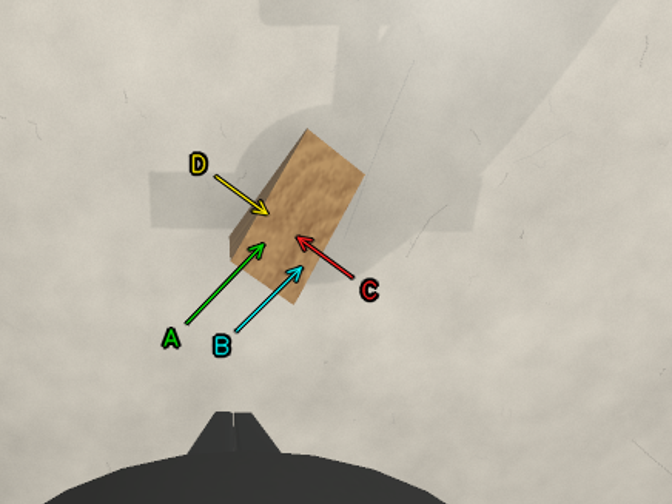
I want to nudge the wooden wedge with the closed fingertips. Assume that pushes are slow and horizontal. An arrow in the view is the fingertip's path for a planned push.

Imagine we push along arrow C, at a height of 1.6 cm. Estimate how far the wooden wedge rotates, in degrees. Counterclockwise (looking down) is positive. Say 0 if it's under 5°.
0
